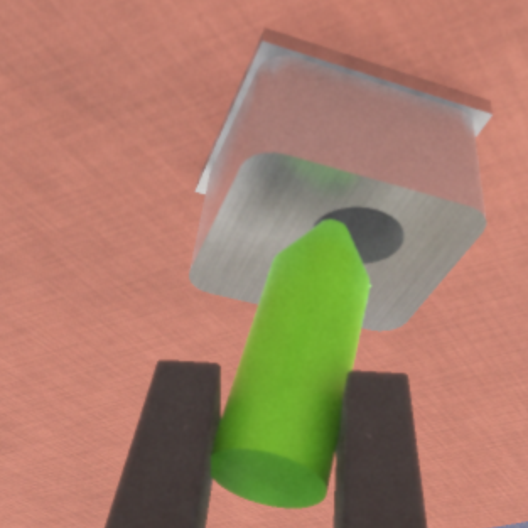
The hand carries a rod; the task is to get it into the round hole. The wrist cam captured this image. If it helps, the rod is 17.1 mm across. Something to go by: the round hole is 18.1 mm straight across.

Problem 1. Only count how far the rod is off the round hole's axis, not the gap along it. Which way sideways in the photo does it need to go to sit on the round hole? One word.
right

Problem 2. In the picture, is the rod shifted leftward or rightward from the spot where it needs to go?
It's shifted leftward.

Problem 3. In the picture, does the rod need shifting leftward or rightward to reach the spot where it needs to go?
It needs shifting rightward.

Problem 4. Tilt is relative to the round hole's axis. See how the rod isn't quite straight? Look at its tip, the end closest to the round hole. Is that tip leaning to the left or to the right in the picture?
Right

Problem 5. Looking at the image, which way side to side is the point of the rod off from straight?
Right

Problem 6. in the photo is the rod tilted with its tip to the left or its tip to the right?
right

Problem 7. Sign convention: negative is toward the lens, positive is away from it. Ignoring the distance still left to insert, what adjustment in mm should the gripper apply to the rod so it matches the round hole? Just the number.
8.5

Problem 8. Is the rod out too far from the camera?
No

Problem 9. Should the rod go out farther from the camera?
Yes
